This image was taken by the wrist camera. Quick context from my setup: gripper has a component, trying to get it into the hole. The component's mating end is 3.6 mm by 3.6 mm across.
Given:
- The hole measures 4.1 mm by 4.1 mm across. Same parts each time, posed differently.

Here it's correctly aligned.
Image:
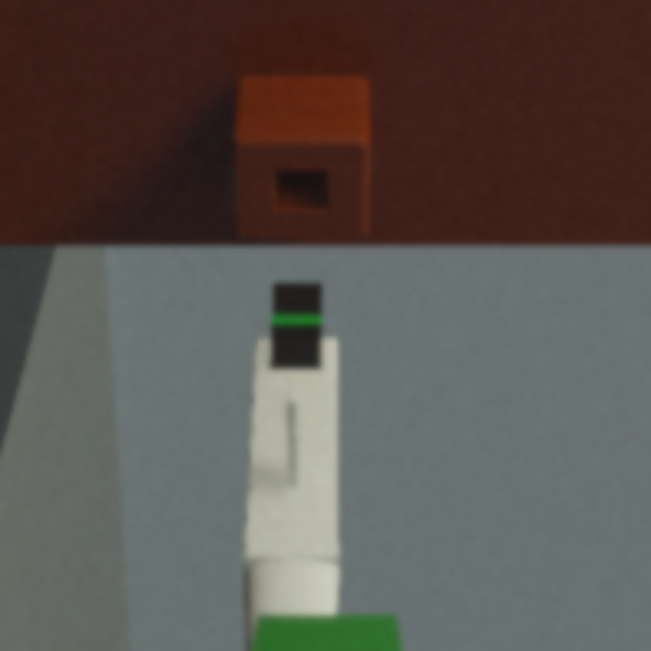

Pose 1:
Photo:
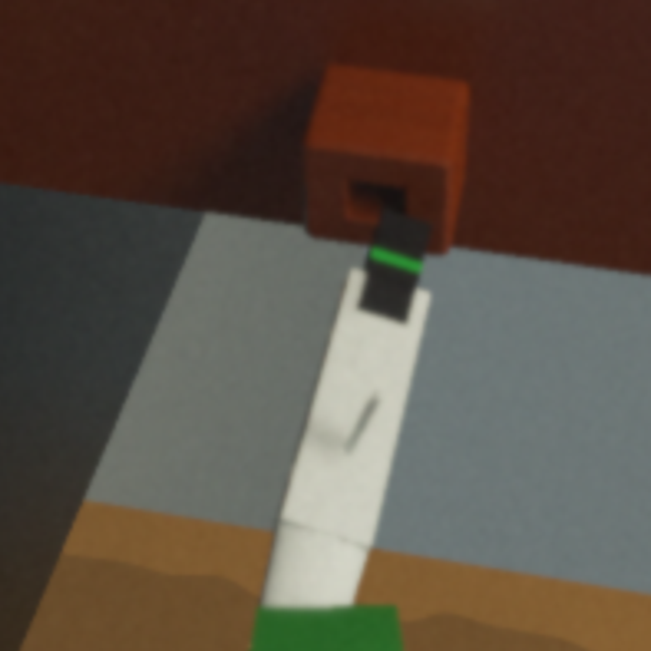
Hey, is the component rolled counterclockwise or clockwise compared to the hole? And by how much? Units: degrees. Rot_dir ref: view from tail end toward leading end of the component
clockwise, 14 degrees
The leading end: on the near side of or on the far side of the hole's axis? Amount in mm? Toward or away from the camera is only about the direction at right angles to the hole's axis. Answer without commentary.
far side, 0.4 mm
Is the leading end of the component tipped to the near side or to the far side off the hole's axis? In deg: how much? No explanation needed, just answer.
near side, 6 degrees
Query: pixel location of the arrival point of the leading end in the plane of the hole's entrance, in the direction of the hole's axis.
(405, 213)

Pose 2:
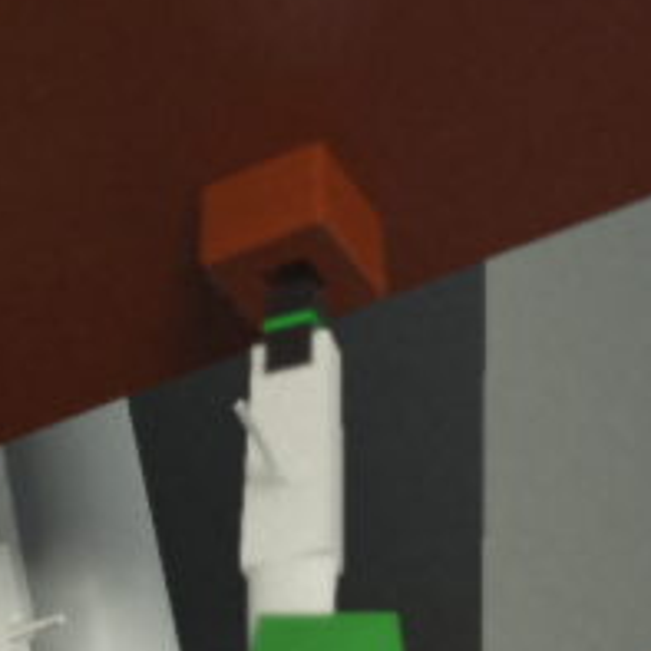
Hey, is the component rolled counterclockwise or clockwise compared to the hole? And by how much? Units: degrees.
clockwise, 9 degrees
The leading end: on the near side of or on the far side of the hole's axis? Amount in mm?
near side, 1.4 mm
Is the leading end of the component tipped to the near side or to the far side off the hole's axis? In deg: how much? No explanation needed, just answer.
far side, 4 degrees
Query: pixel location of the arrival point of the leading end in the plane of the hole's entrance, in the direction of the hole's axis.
(297, 270)
